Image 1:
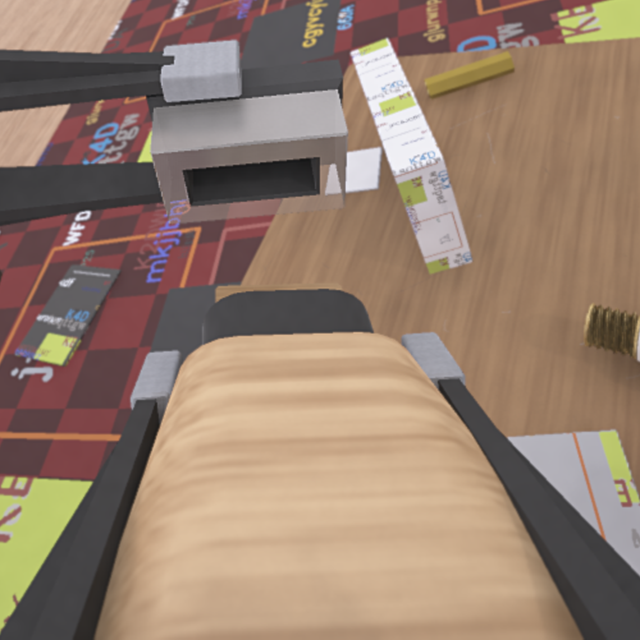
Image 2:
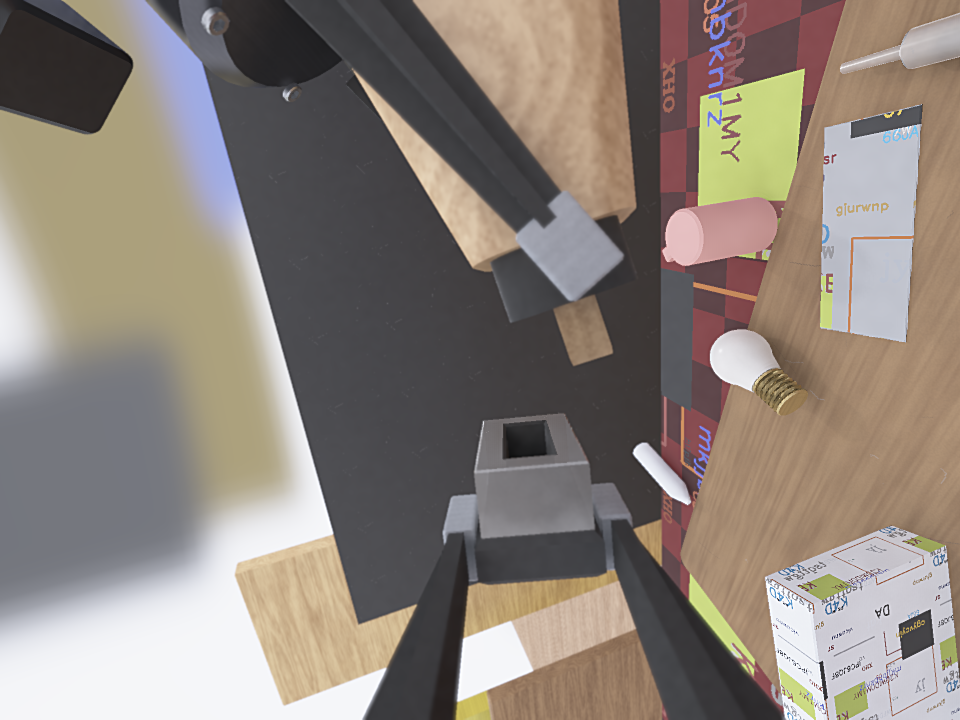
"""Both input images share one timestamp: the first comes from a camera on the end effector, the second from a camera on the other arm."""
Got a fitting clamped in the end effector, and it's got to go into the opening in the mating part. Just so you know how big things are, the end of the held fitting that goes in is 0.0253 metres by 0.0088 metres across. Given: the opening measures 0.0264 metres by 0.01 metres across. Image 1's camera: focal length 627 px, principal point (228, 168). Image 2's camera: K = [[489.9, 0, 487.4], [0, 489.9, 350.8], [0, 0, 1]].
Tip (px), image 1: (277, 299)
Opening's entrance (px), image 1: (252, 182)
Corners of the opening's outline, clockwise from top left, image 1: (186, 171), (316, 159), (316, 192), (193, 204)
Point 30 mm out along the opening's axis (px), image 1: (262, 307)
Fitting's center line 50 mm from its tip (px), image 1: (315, 553)
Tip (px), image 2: (589, 352)
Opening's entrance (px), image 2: (526, 437)
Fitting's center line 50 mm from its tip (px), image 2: (519, 144)
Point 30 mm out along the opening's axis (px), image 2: (514, 309)
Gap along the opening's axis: 18.1 mm
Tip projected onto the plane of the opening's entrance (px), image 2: (595, 427)
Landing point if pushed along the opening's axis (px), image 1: (270, 231)
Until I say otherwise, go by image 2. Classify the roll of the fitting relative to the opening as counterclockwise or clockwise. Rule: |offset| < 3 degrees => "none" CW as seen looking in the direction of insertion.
Clockwise
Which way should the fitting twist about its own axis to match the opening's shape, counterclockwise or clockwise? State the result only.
Counterclockwise
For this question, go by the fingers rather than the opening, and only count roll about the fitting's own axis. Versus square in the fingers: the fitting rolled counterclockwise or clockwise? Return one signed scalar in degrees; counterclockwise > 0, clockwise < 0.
-5.8
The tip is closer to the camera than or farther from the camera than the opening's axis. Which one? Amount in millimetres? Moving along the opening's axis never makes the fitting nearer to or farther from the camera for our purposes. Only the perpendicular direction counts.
Farther, 4.2 mm
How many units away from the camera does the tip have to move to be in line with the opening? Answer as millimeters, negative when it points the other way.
-4.2
